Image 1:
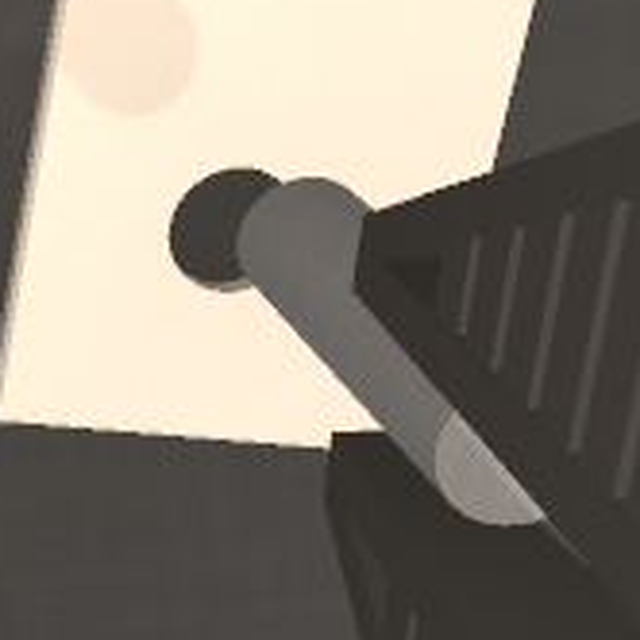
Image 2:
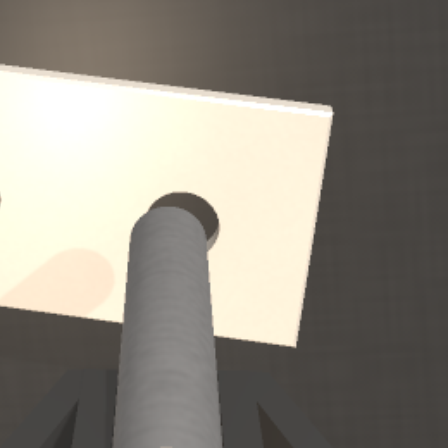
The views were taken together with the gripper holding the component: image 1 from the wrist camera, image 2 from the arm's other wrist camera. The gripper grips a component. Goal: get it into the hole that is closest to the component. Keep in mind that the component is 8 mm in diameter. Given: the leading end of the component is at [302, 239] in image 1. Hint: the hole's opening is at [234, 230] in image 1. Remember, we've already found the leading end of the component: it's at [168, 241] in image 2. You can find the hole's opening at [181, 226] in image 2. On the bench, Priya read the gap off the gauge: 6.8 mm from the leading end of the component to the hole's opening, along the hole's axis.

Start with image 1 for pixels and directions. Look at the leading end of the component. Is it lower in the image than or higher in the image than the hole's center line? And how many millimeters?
higher, 1.3 mm

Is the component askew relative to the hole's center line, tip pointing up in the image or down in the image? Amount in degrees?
up, 3°

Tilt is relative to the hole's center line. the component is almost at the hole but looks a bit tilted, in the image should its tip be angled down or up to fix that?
its tip should be angled down.

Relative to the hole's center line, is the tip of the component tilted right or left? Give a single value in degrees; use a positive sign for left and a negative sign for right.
1
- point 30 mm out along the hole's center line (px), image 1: [394, 378]
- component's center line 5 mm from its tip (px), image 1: [329, 265]
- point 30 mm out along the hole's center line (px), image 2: [166, 433]
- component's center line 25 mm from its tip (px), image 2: [167, 421]
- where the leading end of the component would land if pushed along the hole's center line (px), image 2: [171, 207]
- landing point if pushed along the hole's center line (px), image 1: [270, 212]

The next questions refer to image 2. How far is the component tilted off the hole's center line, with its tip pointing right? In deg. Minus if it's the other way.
-3

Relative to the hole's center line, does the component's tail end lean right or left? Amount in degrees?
right, 3°
